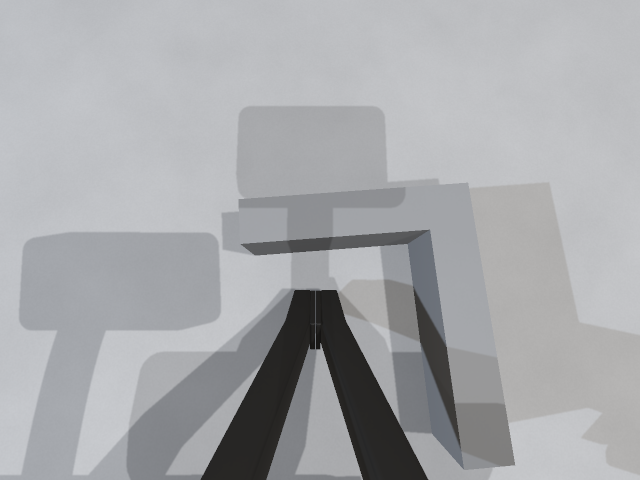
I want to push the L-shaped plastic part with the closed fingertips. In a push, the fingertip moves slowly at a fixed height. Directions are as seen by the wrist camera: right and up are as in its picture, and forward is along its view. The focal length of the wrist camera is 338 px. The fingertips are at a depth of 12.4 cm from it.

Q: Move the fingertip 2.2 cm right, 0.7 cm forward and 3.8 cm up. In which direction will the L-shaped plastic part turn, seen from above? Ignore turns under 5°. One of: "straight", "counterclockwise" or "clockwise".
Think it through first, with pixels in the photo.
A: The push goes from [315, 302] to [372, 200].
In the photo, it goes mostly up.
The center of mass is at [398, 275].
The push's line passes left of the center of mass.
Pushing up, left of the center of mass, turns it clockwise.
Answer: clockwise
